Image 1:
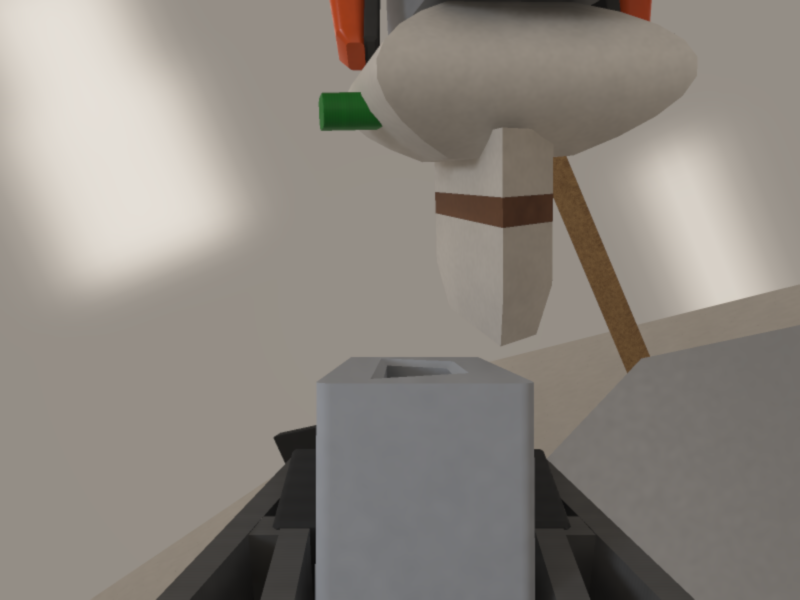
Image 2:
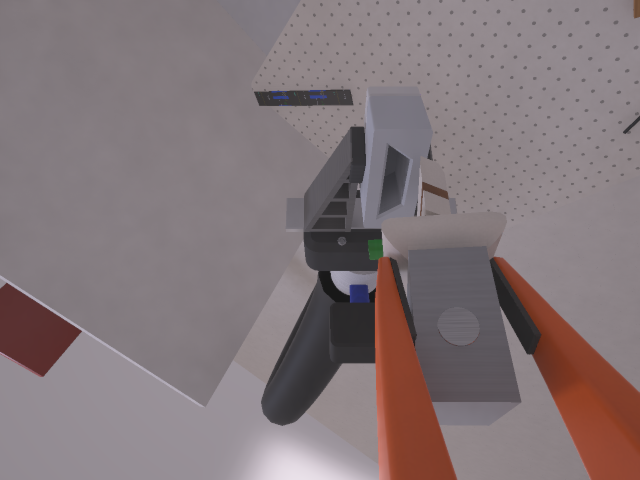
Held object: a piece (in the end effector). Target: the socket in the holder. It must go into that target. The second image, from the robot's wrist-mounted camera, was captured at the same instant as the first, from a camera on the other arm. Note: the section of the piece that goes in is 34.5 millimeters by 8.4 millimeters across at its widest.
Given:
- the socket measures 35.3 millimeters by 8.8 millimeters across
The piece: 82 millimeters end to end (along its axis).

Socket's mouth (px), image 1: (418, 366)
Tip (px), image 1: (493, 323)
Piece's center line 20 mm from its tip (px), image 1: (492, 179)
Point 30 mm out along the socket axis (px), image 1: (418, 137)
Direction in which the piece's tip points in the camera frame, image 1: [0.03, 0.98, 0.18]
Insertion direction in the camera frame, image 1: [0.00, 1.00, -0.03]
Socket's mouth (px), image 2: (394, 184)
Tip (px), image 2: (428, 178)
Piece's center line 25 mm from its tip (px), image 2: (435, 236)
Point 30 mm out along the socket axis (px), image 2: (405, 239)
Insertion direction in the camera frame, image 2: [0.00, -0.73, 0.68]
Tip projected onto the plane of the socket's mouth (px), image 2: (425, 169)
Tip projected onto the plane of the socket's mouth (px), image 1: (493, 363)

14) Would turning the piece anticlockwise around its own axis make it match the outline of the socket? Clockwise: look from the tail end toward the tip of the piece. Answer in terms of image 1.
No

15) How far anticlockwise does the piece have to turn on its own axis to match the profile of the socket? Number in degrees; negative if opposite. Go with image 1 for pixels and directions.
-9

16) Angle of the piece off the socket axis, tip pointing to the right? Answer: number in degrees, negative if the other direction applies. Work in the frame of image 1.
1

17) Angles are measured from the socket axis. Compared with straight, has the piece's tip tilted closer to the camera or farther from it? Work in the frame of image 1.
Farther from the camera.

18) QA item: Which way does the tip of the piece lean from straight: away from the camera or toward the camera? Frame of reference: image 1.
The tip leans 12° away from the camera.

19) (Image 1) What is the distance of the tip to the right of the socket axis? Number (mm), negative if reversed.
10.2

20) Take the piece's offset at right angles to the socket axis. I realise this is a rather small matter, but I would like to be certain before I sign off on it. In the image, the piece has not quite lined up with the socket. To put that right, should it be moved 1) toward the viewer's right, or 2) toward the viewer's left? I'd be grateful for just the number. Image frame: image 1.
2

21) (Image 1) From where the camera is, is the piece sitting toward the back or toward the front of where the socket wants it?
back

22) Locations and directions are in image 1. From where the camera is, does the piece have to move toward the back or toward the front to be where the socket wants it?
front
